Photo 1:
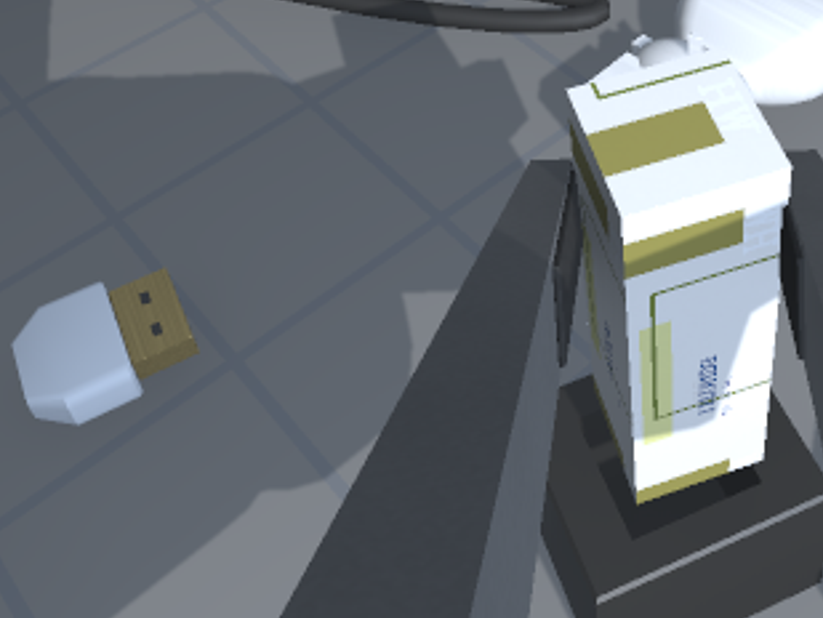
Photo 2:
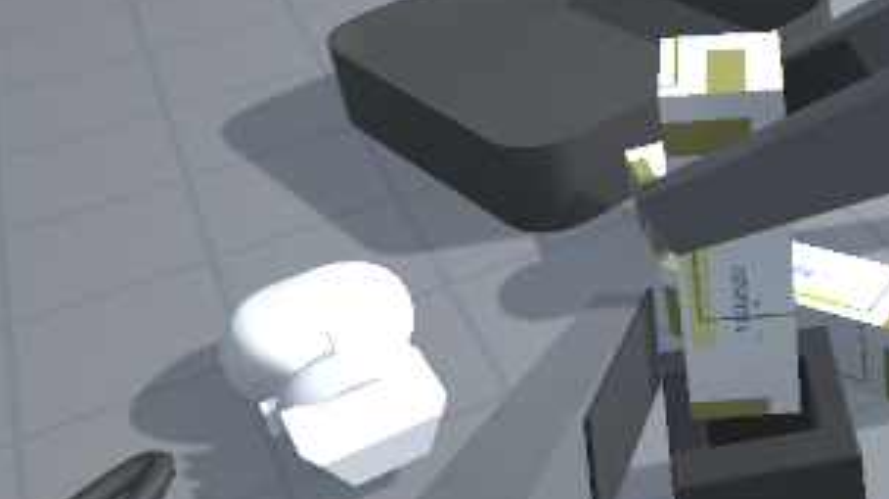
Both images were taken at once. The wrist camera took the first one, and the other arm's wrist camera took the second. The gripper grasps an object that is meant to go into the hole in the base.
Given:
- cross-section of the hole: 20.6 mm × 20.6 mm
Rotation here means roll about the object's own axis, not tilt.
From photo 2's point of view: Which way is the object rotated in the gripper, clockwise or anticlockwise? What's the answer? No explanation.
anticlockwise
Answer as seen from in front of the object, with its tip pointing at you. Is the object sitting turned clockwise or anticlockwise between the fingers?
clockwise
